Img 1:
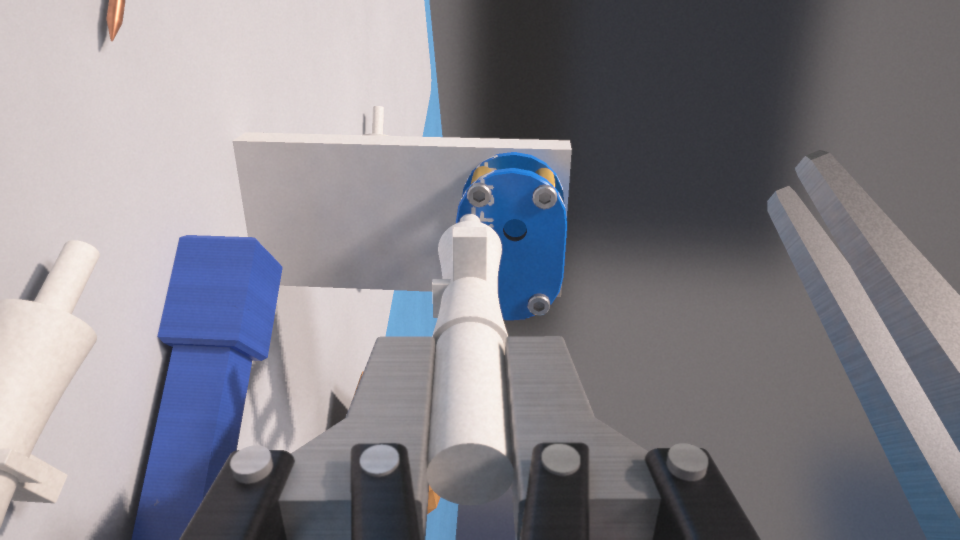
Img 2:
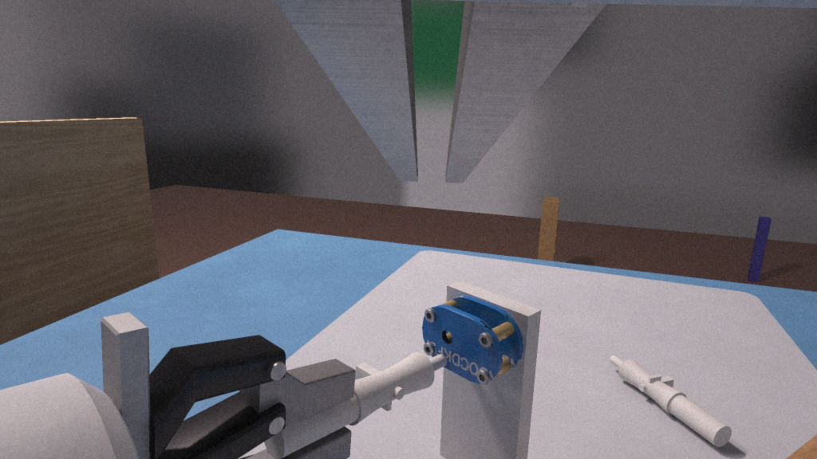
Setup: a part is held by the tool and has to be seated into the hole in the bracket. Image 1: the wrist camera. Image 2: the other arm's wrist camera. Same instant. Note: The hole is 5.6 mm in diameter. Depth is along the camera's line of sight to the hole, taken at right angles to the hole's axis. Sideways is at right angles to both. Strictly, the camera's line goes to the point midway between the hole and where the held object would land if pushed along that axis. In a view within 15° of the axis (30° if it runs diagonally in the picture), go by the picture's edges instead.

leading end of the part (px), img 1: (469, 223)
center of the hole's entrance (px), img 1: (515, 230)
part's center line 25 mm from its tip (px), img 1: (470, 278)
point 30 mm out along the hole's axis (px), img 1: (511, 290)
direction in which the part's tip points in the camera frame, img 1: [-0.01, -0.50, 0.87]
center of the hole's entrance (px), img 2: (447, 337)
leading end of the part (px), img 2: (442, 360)
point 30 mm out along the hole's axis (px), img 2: (388, 364)
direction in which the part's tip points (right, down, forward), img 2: [0.67, -0.08, 0.74]
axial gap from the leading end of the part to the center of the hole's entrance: 0 mm
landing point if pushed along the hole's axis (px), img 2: (443, 359)
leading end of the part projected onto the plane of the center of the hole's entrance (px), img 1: (470, 222)
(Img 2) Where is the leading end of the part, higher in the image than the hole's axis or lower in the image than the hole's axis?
lower
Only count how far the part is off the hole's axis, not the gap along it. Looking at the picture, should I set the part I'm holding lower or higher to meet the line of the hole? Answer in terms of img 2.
higher
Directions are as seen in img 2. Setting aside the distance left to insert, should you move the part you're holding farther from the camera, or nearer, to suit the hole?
Nearer
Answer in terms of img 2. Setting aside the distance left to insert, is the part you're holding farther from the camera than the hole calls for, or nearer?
Farther
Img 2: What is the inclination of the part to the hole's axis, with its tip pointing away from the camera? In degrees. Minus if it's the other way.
6
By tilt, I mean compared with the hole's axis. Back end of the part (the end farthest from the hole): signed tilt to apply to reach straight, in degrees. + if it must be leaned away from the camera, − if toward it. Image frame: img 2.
6°
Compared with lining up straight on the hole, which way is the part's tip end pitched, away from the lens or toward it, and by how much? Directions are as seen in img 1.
Toward the lens, 3°
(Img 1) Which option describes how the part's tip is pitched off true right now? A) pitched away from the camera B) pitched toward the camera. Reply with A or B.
B
